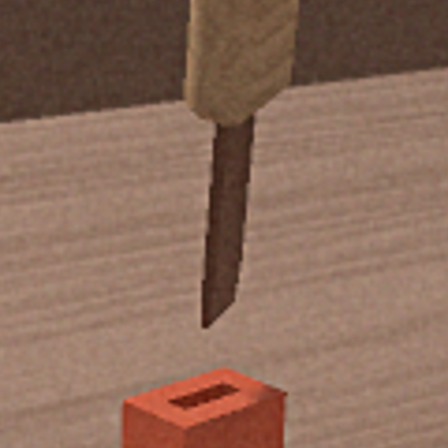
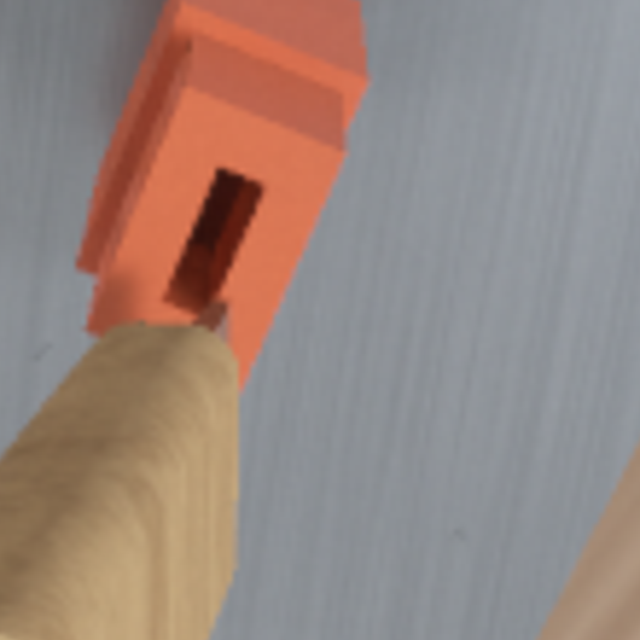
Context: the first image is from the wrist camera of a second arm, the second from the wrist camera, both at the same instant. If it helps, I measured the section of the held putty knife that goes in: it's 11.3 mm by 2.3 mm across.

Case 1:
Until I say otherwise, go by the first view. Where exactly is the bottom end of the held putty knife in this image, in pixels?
(218, 315)
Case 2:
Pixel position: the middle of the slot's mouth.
(205, 396)
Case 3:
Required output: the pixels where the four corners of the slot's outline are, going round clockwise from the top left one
(166, 401), (224, 382), (242, 390), (185, 409)
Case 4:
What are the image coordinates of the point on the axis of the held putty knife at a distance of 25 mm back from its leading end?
(230, 178)
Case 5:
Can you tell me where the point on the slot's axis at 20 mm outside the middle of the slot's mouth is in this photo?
(209, 284)
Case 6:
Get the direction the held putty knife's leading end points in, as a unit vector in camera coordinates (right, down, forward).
[-0.07, 0.78, 0.63]
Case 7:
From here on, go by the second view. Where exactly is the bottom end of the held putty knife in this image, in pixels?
(221, 361)
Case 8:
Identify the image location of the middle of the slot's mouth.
(213, 244)
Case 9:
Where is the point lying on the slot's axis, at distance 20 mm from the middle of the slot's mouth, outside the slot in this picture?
(207, 311)
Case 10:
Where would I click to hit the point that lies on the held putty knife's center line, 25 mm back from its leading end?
(185, 424)
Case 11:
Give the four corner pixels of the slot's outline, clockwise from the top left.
(218, 165), (267, 185), (208, 320), (161, 301)
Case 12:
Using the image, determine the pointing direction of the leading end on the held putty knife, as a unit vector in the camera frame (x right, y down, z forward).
[0.13, -0.32, 0.94]
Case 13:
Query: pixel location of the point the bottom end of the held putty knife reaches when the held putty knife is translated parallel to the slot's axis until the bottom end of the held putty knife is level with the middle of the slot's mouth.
(224, 318)
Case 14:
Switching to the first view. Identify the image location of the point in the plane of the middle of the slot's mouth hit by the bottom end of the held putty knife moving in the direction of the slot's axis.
(215, 381)
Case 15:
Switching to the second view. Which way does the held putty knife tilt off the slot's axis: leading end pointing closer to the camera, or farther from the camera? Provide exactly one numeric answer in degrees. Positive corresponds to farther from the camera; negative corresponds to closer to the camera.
7
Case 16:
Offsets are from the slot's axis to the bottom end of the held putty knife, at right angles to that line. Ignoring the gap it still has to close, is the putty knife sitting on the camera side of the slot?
No
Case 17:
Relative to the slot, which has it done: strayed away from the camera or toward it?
away
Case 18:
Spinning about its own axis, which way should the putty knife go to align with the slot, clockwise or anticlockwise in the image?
It should go clockwise.
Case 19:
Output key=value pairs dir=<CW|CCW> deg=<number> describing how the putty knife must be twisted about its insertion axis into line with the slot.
dir=CW deg=22
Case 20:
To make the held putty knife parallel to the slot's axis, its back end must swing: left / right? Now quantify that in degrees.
6° right
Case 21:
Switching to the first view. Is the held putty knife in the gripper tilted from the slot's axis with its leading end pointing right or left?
Left
